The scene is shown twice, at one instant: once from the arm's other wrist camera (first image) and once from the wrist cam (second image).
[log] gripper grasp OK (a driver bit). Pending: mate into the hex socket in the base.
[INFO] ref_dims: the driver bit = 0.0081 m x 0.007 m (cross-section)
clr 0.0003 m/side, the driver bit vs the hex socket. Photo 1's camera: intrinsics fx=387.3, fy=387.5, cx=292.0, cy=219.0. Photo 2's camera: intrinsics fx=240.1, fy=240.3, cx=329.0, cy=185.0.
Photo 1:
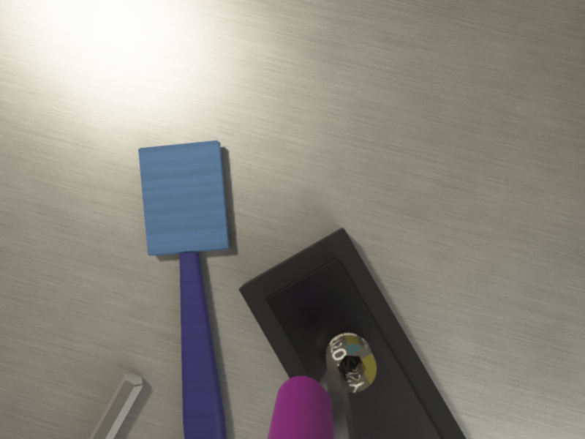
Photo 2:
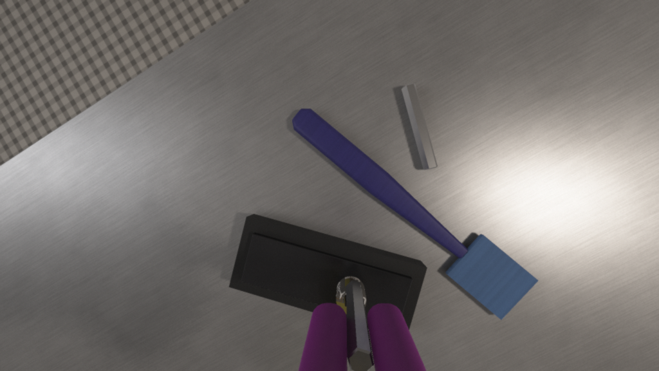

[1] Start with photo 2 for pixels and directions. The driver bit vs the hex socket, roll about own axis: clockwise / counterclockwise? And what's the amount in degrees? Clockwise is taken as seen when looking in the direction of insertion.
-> 1 deg clockwise
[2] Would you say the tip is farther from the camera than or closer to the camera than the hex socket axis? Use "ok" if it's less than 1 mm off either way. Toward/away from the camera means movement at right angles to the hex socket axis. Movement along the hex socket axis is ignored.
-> Closer
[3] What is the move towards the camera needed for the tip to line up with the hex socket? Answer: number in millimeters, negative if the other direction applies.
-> -7
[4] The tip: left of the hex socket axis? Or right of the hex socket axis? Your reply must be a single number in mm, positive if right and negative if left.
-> 2
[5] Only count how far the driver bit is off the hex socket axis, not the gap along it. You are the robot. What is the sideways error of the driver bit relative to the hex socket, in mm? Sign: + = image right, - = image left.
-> +2 mm
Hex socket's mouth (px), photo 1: [351, 368]
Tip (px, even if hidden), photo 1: [332, 382]
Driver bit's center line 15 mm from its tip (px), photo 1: [335, 407]
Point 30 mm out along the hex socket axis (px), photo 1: [364, 420]
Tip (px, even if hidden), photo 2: [354, 287]
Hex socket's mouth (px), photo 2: [351, 300]
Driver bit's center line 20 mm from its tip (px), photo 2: [356, 309]
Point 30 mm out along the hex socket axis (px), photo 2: [353, 341]
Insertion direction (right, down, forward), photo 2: [0.07, -0.03, 1.00]
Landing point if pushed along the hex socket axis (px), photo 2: [354, 286]
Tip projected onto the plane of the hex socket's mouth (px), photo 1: [332, 380]
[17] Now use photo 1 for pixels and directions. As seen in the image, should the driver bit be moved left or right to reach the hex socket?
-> Right
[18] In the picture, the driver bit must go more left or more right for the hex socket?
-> More right
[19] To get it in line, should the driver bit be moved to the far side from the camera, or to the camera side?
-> To the camera side, 3 mm.
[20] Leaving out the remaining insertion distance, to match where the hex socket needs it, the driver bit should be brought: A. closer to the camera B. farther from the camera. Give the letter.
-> A
